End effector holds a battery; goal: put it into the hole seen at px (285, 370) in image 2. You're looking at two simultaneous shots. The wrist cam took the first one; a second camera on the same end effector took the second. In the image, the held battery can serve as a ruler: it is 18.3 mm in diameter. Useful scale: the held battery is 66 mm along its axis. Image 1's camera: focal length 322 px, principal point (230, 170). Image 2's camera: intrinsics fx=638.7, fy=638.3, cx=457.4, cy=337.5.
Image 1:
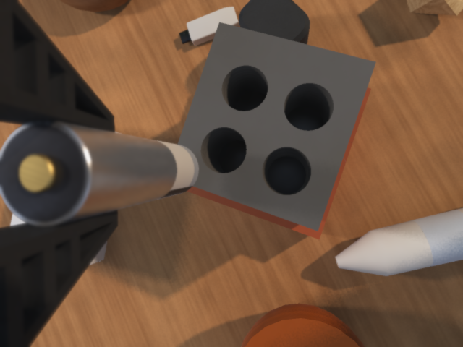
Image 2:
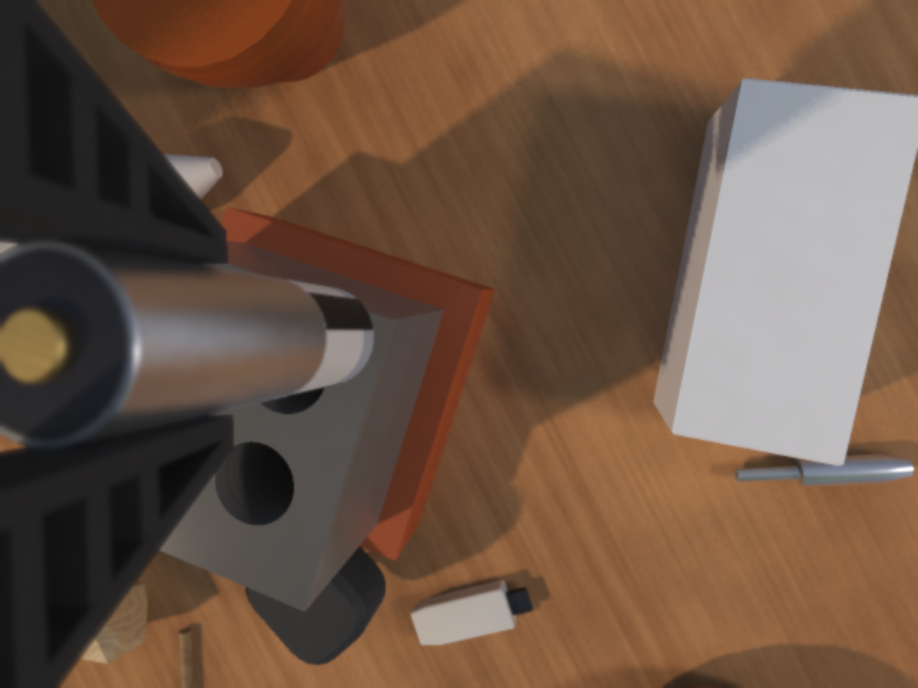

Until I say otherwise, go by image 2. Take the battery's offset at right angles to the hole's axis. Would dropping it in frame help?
Yes

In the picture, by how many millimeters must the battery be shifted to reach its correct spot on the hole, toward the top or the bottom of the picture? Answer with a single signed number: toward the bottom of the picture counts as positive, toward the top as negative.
+4.5 mm

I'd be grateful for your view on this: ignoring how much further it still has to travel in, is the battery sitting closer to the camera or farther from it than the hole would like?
closer

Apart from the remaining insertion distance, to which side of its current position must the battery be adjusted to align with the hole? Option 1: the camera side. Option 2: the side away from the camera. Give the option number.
2

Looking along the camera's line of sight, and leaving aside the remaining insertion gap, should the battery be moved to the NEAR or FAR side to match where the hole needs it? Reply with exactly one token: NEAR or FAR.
FAR

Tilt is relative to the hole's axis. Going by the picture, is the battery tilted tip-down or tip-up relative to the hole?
tip-down

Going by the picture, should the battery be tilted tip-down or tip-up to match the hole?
tip-up
